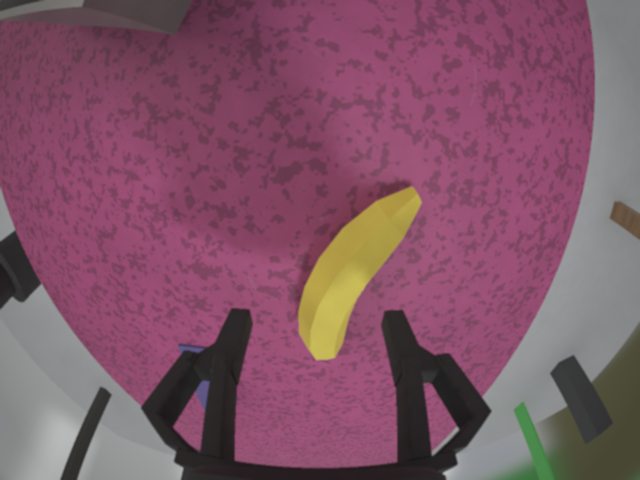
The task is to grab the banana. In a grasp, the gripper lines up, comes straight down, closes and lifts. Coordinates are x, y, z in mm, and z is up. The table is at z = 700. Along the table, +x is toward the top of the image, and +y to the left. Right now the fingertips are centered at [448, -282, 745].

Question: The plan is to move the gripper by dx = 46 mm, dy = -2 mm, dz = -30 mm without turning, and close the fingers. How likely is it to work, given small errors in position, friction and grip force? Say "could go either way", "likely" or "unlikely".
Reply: unlikely
